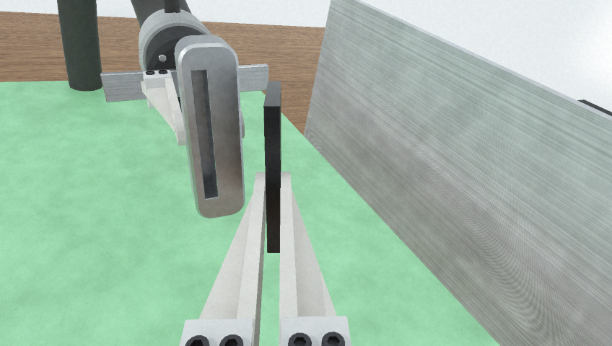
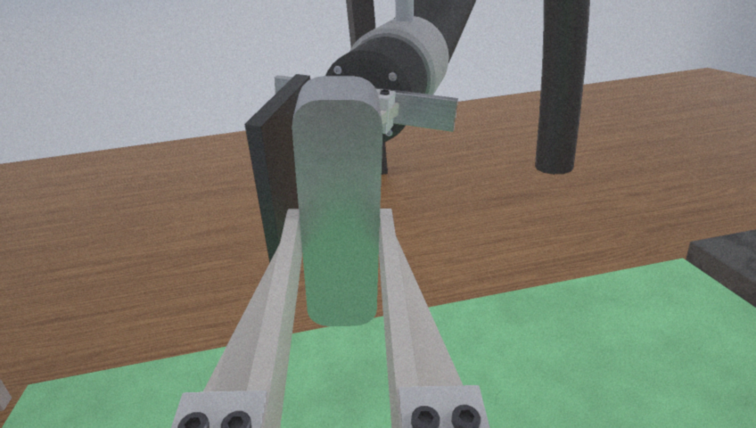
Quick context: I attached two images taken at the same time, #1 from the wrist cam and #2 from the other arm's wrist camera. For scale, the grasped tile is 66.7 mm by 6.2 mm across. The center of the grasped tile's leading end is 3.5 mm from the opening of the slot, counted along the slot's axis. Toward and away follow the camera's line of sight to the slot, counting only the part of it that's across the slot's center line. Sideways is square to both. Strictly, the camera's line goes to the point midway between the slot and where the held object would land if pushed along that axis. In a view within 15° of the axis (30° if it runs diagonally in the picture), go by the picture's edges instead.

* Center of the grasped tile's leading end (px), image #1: (275,146)
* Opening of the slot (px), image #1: (206,140)
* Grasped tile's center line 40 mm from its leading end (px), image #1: (273,180)
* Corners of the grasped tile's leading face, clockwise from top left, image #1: (267,81), (280,81), (281,203), (270,203)
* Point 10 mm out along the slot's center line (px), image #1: (209,148)
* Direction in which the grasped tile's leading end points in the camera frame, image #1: [-0.05, -0.42, 0.91]
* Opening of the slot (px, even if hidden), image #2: (353,193)
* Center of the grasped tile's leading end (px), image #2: (265,203)
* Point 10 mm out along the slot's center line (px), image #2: (353,180)
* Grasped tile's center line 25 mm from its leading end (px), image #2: (291,168)
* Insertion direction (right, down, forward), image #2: [0.05, 0.57, -0.82]
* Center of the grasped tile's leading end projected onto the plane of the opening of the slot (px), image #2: (264,208)
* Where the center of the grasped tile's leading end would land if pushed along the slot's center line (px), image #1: (273,143)

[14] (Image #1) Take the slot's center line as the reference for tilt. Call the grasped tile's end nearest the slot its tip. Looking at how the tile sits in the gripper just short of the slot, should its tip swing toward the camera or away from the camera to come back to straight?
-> Its tip should swing 11° toward the camera.

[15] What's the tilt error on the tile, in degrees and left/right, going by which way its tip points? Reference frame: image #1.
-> 15° right

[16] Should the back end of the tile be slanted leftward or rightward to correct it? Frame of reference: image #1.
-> It should be slanted rightward.

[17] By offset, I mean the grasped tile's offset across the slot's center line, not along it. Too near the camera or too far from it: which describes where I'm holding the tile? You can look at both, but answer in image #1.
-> Too far from it.

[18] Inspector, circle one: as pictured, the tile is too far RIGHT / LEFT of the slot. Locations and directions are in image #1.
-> Right

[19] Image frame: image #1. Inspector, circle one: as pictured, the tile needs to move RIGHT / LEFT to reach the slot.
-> Left
